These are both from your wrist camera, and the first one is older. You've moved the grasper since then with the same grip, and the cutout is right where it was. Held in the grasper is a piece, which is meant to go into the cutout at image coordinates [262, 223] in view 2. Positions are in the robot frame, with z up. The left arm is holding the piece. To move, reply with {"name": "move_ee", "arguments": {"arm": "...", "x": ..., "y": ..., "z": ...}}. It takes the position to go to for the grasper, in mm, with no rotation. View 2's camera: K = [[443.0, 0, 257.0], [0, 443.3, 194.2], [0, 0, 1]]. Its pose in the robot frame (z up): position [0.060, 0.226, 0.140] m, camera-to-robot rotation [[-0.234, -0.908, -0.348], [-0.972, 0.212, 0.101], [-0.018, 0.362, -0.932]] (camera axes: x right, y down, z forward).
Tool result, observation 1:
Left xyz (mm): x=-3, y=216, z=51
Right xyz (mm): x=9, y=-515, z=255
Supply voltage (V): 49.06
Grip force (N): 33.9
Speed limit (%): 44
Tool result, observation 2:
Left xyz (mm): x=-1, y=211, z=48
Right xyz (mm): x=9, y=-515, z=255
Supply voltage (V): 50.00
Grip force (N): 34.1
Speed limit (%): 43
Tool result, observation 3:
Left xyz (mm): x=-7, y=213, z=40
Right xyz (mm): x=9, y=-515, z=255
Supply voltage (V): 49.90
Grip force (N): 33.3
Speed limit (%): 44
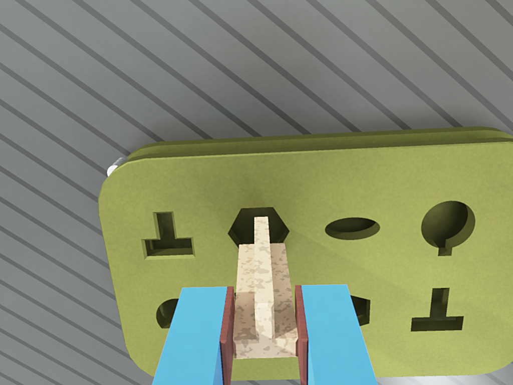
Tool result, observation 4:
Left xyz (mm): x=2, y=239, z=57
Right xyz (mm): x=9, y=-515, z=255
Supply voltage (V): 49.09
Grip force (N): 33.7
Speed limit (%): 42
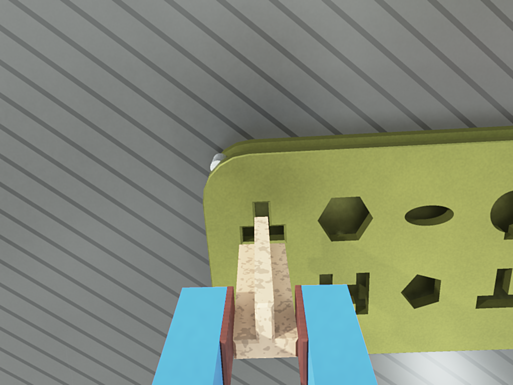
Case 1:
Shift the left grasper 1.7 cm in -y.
{"name": "move_ee", "arguments": {"arm": "left", "x": 2, "y": 222, "z": 57}}

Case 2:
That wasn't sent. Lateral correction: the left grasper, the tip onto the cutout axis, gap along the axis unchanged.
{"name": "move_ee", "arguments": {"arm": "left", "x": -1, "y": 240, "z": 57}}

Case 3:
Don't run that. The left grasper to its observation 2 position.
{"name": "move_ee", "arguments": {"arm": "left", "x": -1, "y": 211, "z": 48}}
